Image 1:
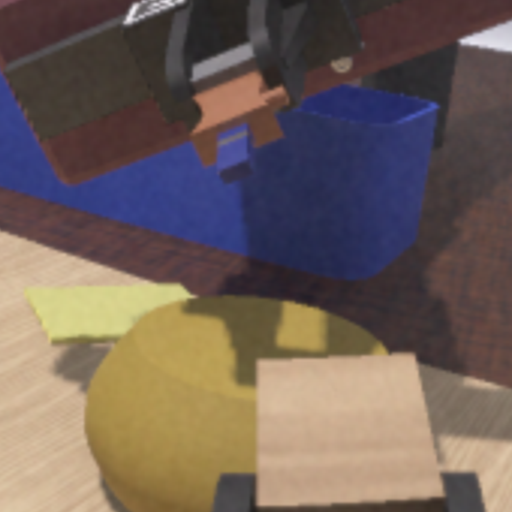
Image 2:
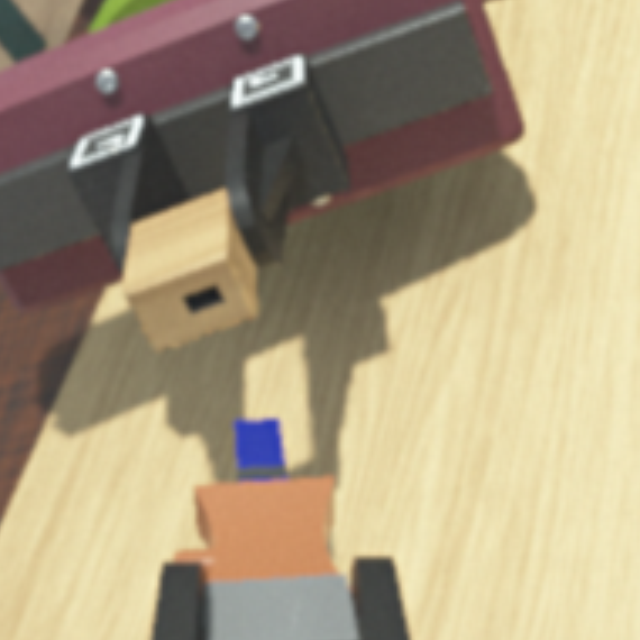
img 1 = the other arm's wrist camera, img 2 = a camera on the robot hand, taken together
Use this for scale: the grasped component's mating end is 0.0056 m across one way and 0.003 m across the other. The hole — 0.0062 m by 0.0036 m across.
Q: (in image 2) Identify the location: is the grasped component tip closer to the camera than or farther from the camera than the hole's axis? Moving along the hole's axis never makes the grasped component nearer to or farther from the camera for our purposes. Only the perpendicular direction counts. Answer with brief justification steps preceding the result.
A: Image 2: tip at (257, 428), hole at (203, 299)
Image 1: tip at (235, 172), hole at (315, 395)
Let g be the gap along the axis, d the offset away from image 2's camera, and s the offset to the right in image 2
s ≈ 7.5 mm
In image 2 it looks 15.9 mm out along the axis: 0.5 g + 0.87 d - 0.03 s = 15.9
In image 1 it looks 37.5 mm out along the axis: 0.63 g - 0.72 d - 0.28 s = 37.5
Solving: g = 50.7 mm, d = -10.6 mm
Final answer: Closer

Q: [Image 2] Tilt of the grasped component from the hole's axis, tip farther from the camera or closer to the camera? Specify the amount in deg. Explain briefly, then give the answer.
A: Tip at (257, 428)
30 mm back along its center line: (273, 596)
If it were straight, that would be at (265, 598)
The difference has a component of 1.8 px closer to the camera
At about 6.77 px/mm, that's 1.8 / 6.77 = 0.3 mm
Its back end leans asin(0.3 / 30) = 1° that way, so its tip points farther from the camera
Final answer: Farther, 1°

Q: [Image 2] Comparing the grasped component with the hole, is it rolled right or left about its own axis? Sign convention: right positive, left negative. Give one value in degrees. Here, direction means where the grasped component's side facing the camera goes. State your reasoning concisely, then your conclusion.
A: Across its tip, its midline runs from (234, 429) to (280, 426)
Matched to the hole, that would run from (236, 435) to (278, 420)
So it's rolled about 21° right
Final answer: 21
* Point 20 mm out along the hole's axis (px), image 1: (309, 307)
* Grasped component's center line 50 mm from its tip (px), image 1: (237, 68)
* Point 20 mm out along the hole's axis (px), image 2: (201, 364)
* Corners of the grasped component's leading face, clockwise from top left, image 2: (234, 419), (279, 417), (280, 436), (235, 439)
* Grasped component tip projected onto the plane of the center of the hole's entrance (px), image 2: (249, 243)
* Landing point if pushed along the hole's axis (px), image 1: (224, 355)

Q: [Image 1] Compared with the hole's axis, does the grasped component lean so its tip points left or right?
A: Right

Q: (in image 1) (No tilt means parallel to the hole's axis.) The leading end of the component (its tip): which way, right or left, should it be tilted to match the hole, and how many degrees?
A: Left, 2°
